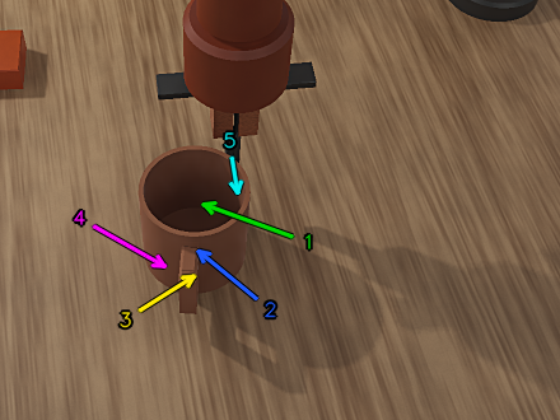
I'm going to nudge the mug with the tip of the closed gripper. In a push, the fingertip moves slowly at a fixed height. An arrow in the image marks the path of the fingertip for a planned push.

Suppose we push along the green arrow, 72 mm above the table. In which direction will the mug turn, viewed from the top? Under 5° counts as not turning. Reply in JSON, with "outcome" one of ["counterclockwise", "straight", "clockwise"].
{"outcome": "straight"}
